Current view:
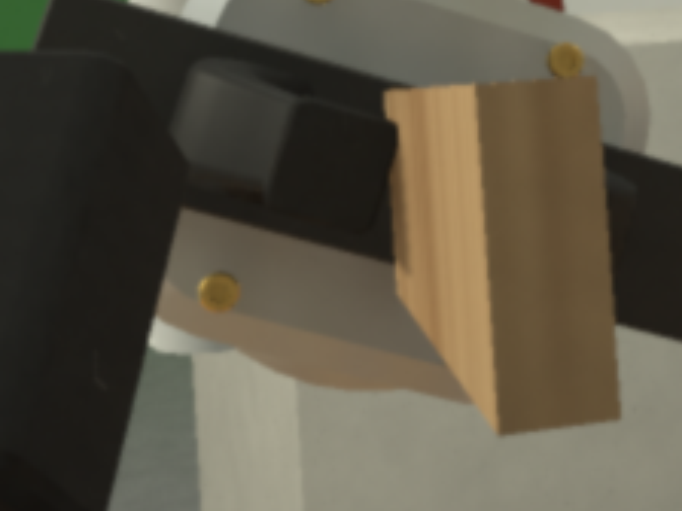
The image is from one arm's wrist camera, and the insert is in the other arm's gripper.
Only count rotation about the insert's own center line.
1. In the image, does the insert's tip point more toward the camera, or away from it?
Toward

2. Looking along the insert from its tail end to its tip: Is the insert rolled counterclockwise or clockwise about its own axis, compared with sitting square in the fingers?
Clockwise

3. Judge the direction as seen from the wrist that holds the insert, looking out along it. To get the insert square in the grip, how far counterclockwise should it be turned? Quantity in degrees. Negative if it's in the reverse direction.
21

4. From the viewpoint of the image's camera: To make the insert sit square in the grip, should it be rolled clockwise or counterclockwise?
Clockwise

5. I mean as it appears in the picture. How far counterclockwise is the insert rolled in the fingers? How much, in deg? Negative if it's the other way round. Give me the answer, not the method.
21
